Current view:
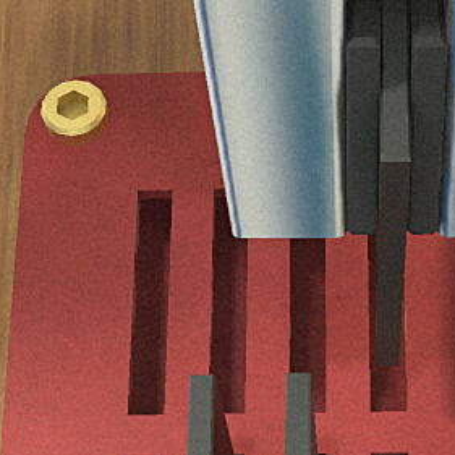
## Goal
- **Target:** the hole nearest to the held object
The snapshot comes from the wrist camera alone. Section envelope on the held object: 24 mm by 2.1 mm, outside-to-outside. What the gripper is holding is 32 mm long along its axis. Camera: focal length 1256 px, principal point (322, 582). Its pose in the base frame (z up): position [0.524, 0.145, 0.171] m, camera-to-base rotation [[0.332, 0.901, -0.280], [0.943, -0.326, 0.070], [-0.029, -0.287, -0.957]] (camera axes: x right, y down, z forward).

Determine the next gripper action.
It's lined up and straight, so slide it straight in.

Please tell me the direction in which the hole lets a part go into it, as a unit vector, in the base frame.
[0.00, 0.00, -1.00]

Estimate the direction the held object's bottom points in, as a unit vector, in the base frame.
[-0.01, 0.01, -1.00]

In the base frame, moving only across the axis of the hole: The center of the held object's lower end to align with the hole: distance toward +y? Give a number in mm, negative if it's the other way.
0.0

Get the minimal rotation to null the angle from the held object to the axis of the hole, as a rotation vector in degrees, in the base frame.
[0, -1, 0]

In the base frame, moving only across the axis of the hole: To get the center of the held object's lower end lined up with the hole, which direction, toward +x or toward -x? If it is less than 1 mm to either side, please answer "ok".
ok
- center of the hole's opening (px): (386, 295)
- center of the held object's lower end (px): (387, 252)
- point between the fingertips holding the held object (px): (390, 168)
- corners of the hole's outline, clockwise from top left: (366, 186), (402, 185), (407, 411), (370, 411)
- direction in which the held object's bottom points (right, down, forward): [0.03, 0.28, 0.96]
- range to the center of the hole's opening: 13.0 cm
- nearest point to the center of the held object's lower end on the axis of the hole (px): (388, 255)
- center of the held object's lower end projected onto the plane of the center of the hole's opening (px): (385, 292)
